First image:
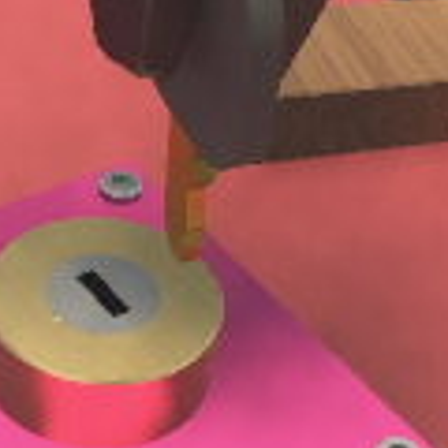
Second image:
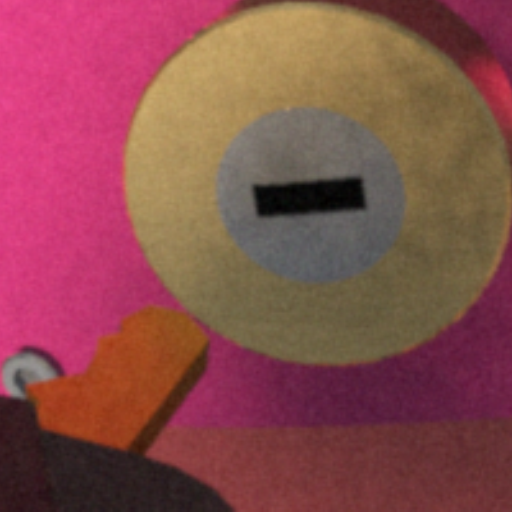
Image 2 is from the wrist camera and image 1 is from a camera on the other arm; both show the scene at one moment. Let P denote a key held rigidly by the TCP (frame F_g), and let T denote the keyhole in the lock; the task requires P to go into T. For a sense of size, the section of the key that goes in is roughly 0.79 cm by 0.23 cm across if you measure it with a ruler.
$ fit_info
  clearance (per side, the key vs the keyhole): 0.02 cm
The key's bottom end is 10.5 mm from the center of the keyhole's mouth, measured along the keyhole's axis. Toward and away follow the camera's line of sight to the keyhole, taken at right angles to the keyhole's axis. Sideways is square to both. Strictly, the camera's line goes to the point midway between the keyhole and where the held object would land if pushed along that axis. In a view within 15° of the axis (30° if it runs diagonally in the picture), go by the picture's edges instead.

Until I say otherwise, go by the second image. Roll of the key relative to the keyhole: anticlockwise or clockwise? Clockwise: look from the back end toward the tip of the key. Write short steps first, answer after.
Across its tip, its midline runs from [149, 319] to [182, 326]
Matched to the keyhole, that would run from [149, 323] to [182, 322]
So it's rolled about 14° clockwise
Answer: clockwise
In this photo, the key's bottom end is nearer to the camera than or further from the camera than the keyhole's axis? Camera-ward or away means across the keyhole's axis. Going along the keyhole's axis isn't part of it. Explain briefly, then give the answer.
The second image: tip at [165, 323], keyhole at [309, 197]
The first image: tip at [184, 254], keyhole at [102, 293]
Let g be the gap along the axis, d the offset away from the second image's camera, and s the offset to the right in the second image
s ≈ -3.3 mm
In the second image it looks 12.2 mm out along the axis: 0.43 g + 0.9 d + 0.04 s = 12.2
In the first image it looks 5.2 mm out along the axis: 0.73 g - 0.02 d + 0.68 s = 5.2
Solving: g = 10.4 mm, d = 8.7 mm
Answer: further
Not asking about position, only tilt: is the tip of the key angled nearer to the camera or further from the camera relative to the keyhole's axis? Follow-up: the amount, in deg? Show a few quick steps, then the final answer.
If it were straight, the key would be seen about 35° from end-on
It's seen about 32° from end-on
Its back end leans 35 - 32 = 3° nearer to the camera, so its tip points further from the camera
Answer: further, 3°
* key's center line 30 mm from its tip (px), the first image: [203, 28]
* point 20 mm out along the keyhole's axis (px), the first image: [117, 159]
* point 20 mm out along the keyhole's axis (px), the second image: [228, 327]
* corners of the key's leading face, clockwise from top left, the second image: [150, 304], [183, 311], [181, 341], [148, 334]
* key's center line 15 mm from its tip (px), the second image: [74, 428]
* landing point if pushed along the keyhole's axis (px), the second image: [213, 259]
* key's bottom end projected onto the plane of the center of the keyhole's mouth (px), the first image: [173, 321]
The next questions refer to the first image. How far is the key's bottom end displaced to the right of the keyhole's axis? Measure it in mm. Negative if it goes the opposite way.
8.7
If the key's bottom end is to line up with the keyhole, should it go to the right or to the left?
left
